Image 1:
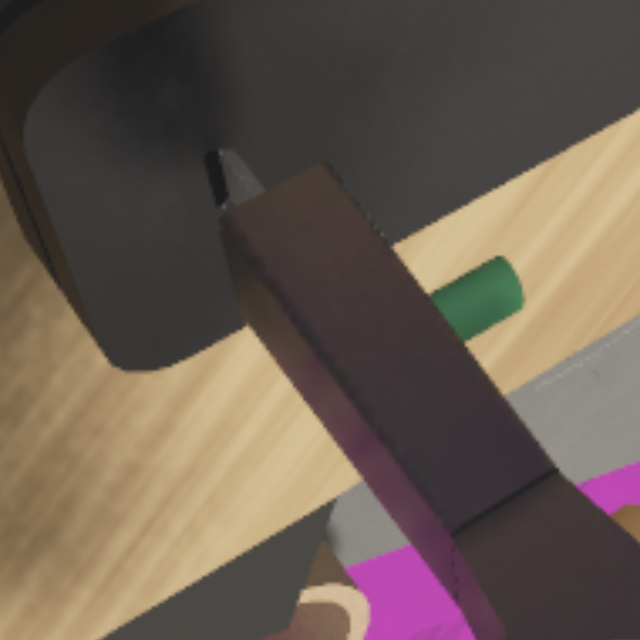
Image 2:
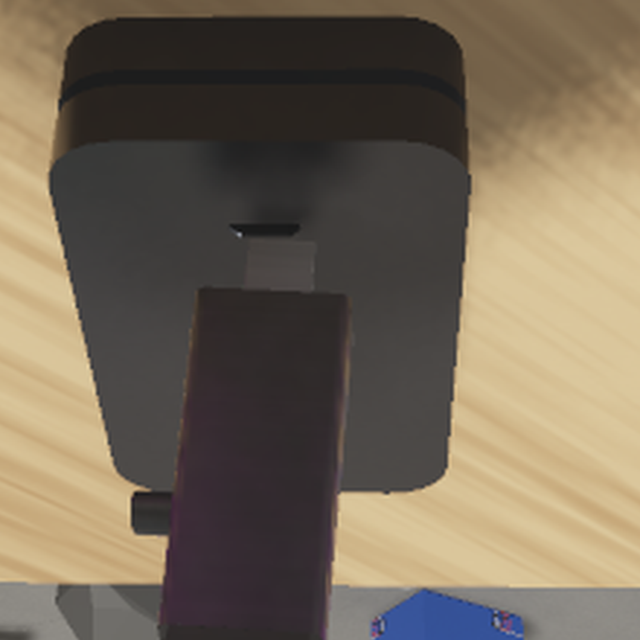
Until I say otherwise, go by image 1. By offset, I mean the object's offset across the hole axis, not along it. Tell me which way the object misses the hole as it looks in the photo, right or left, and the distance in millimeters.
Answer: Right, 0.6 millimeters
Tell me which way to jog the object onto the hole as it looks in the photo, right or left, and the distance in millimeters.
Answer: Left, 0.6 millimeters
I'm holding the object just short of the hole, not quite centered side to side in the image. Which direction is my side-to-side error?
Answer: Rightward.
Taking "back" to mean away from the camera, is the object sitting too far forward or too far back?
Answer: too far forward
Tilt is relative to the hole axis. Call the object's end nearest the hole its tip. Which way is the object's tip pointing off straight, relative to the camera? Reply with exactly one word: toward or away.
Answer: toward
